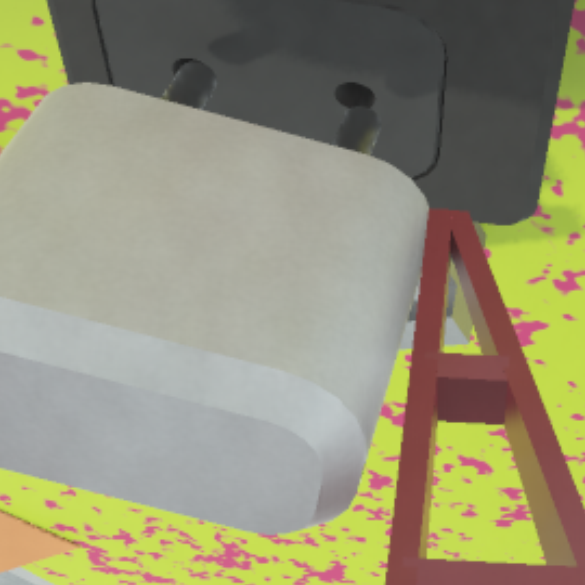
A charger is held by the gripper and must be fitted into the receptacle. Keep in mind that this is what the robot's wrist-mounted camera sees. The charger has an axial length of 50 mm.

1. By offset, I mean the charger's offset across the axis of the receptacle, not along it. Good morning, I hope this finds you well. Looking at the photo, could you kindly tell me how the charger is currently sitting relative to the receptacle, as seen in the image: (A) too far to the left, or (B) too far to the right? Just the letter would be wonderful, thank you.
B

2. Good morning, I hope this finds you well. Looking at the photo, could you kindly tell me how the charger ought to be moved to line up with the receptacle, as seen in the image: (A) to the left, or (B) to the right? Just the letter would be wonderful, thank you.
A

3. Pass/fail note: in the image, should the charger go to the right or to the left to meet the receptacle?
To the left

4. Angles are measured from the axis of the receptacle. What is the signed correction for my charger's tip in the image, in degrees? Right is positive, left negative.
-6.1°

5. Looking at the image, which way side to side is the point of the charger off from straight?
Right

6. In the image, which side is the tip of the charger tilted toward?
Right

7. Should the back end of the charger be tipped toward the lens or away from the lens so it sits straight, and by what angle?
Away from the lens, 12.6°

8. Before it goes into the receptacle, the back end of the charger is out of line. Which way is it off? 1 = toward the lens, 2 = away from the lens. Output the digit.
1

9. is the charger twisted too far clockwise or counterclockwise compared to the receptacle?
clockwise

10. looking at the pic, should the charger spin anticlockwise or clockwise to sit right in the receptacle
anticlockwise

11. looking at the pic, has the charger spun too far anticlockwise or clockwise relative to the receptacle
clockwise

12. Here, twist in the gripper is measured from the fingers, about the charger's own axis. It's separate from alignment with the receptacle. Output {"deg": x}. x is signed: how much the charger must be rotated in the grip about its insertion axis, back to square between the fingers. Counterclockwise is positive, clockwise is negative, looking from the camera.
{"deg": 10.1}

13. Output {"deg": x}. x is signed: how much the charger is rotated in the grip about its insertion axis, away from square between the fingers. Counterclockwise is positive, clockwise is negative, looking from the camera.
{"deg": -10.1}

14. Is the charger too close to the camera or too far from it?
Too close

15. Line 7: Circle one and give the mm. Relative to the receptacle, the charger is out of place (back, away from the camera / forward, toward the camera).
Forward, toward the camera, 2.8 mm

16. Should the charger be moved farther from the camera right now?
Yes
